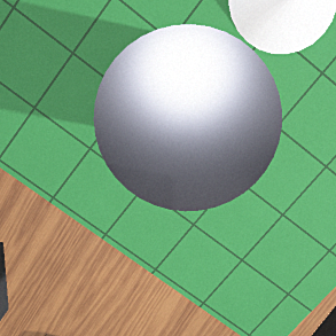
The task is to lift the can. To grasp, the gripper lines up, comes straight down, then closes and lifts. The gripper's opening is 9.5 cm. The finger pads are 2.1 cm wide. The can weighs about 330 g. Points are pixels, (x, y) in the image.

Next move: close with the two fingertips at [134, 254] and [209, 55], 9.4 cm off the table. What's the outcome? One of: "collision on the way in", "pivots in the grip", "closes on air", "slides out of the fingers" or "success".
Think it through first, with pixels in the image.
Way in: a finger hits the can at [186, 42].
Answer: collision on the way in
